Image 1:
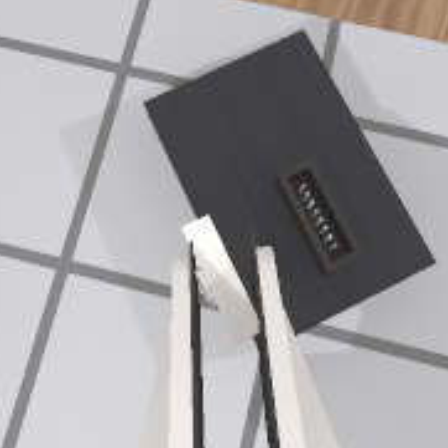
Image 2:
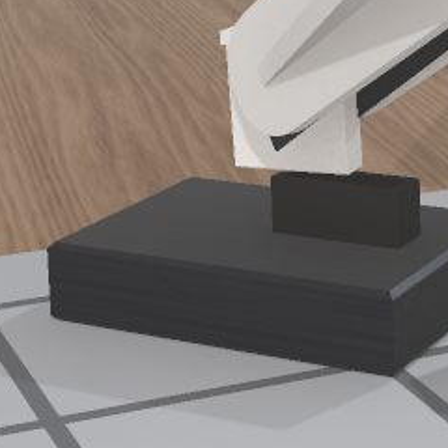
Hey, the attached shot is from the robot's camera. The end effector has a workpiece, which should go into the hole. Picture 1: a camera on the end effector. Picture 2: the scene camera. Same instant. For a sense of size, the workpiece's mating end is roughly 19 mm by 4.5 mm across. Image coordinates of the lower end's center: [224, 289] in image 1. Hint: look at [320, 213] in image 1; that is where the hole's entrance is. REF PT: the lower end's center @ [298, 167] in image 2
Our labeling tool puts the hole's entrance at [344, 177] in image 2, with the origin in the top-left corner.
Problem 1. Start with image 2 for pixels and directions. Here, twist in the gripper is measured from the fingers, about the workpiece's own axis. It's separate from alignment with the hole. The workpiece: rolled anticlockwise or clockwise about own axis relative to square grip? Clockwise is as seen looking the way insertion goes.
anticlockwise
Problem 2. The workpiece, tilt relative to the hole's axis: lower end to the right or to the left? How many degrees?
2 degrees right
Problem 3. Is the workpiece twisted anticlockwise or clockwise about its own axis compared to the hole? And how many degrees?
0 degrees
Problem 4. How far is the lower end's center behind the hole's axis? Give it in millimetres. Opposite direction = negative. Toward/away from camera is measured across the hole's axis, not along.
-24.6
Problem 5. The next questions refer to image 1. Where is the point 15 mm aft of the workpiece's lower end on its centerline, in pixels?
[222, 281]
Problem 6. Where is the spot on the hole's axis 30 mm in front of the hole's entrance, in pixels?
[343, 183]
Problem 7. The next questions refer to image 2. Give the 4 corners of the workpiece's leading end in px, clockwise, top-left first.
[235, 167], [250, 160], [362, 167], [348, 175]
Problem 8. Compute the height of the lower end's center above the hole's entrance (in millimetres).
8.7
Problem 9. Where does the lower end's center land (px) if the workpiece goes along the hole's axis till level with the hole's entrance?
[300, 224]
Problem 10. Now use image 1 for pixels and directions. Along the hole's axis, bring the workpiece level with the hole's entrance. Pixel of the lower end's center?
[225, 292]
